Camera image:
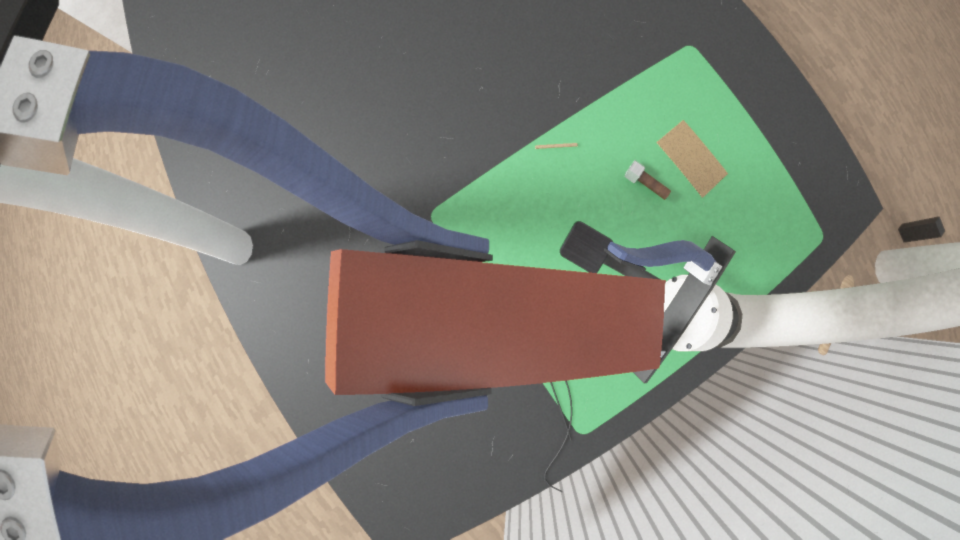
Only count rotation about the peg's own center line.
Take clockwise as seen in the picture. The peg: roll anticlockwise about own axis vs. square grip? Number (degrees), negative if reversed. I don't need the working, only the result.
-6
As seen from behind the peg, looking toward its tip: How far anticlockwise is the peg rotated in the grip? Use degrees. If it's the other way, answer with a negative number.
-6
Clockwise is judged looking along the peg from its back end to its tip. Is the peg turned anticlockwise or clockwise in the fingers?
Clockwise
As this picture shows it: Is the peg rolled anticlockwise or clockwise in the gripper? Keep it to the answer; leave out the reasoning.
Clockwise
